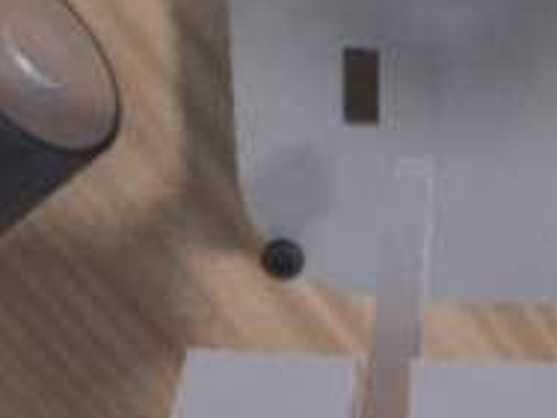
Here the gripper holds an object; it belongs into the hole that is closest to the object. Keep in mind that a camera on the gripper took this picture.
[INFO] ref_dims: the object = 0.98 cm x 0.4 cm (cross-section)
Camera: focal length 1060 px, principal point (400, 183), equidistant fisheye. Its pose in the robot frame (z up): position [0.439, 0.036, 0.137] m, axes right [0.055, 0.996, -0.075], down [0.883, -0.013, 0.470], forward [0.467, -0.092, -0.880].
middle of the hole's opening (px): (360, 87)
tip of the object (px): (413, 193)
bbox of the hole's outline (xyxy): [341, 47, 379, 126]
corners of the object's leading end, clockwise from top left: (395, 155), (432, 157), (431, 228), (395, 226)
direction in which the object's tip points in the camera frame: [0.08, -0.61, 0.79]
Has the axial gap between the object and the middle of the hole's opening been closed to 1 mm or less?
no
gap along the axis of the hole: 19.0 mm
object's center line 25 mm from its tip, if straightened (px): (395, 328)
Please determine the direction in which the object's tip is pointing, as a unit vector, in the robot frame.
[-0.17, 0.01, -0.99]
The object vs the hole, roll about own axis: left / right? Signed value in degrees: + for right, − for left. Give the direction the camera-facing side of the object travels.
0
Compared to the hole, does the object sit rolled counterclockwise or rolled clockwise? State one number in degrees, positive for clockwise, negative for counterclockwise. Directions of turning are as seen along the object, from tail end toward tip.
0
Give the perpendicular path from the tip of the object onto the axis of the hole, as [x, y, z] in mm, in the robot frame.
[-4.6, -7.6, 0.0]
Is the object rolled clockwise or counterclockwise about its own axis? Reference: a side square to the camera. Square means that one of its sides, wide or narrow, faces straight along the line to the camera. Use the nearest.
counterclockwise
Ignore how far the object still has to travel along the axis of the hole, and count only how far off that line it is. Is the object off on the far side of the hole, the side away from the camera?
Yes
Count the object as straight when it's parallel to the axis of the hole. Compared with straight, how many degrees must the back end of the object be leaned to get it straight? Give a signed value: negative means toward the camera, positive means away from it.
-10°
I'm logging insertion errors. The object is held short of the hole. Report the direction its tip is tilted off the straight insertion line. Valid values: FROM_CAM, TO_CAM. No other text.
TO_CAM
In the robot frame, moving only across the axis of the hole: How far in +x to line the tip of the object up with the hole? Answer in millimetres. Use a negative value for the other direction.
-4.6
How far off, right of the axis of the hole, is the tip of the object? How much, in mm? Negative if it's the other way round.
8.5
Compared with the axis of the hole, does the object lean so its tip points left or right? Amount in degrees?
left, 2 deg
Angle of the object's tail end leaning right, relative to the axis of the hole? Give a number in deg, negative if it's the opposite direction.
2
